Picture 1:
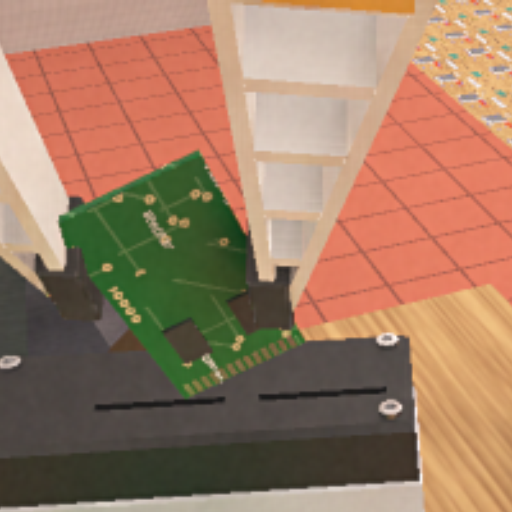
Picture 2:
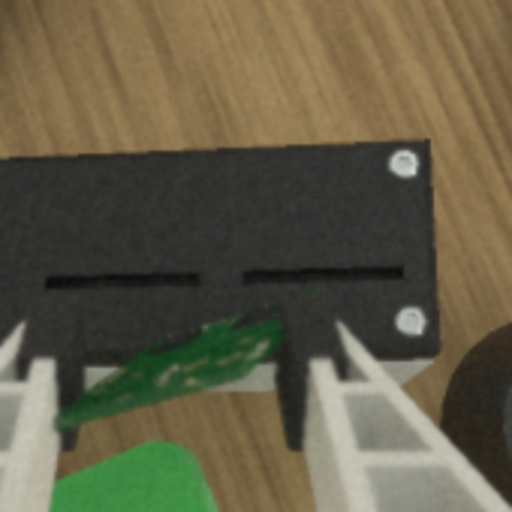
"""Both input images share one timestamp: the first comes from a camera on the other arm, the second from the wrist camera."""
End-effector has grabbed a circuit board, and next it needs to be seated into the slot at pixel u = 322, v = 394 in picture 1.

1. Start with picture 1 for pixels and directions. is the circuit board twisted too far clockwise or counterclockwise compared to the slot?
counterclockwise
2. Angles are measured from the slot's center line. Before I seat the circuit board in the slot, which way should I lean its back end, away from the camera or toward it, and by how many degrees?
Away from the camera, by 18 degrees.
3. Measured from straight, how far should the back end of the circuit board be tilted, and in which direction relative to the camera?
18°, away from the camera
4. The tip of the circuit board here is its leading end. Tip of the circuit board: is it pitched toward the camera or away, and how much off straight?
Away, 18°
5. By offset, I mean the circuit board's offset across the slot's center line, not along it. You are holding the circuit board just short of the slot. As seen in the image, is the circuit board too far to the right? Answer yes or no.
No
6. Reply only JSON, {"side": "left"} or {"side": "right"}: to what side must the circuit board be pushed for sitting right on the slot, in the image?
{"side": "right"}
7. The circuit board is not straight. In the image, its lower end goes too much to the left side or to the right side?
right
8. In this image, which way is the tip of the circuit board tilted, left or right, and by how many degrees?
Right, 15 degrees
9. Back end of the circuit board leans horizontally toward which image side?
Left
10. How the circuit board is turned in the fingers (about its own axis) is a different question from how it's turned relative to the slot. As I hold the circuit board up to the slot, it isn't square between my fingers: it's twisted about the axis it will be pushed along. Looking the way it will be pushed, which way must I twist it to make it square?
Clockwise
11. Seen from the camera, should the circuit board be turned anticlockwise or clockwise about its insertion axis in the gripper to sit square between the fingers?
Clockwise
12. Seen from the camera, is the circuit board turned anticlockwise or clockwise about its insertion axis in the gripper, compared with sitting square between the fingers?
Anticlockwise
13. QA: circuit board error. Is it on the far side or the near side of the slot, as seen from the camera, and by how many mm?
Near side, 7.7 mm
